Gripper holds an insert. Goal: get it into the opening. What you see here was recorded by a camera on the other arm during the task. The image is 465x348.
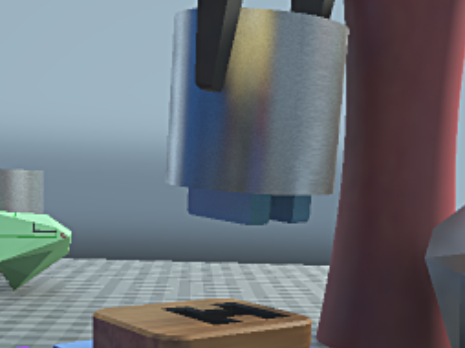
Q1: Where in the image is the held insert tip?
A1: (248, 218)
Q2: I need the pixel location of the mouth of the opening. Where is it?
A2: (225, 312)
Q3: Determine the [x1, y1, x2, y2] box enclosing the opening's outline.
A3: [168, 302, 281, 323]
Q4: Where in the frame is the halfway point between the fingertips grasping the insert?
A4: (255, 108)
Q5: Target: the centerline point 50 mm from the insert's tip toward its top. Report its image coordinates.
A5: (259, 64)
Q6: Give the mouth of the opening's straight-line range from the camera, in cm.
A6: 23.7 cm
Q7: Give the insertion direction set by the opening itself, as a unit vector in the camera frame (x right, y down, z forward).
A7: [-0.03, 0.99, 0.10]
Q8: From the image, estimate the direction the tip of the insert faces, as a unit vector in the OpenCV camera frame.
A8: [-0.07, 0.99, 0.16]
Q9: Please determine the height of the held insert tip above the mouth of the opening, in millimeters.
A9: 30.9 mm
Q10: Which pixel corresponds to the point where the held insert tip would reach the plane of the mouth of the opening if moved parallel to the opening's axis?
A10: (244, 310)
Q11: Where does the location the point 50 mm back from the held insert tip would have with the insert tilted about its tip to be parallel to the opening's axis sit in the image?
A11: (253, 65)
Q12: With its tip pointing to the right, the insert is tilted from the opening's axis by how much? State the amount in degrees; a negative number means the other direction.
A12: -2
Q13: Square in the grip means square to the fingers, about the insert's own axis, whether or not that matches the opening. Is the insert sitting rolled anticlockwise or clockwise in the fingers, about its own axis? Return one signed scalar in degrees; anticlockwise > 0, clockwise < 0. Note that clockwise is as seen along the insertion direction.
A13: -19
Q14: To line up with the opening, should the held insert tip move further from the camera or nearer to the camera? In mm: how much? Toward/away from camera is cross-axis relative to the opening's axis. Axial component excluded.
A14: Hard to tell from this view: somewhere between 9.0 mm nearer and 5.0 mm further. A closer look or another angle would help.
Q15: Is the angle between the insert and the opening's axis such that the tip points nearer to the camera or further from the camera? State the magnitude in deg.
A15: further, 4°
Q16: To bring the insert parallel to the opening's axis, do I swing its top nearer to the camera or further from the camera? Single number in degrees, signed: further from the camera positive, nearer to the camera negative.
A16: 4
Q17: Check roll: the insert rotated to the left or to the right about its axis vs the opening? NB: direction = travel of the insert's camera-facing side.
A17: right
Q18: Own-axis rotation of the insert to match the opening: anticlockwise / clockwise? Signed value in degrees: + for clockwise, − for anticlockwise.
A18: 7
